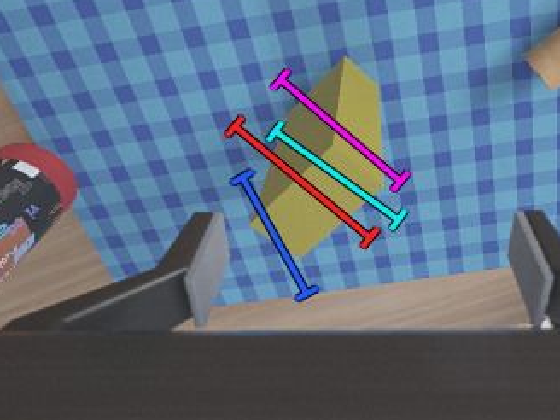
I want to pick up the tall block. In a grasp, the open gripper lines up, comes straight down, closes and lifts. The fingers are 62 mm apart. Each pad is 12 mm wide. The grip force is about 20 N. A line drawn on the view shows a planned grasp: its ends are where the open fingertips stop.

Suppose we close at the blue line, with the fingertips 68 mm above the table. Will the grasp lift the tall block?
No.
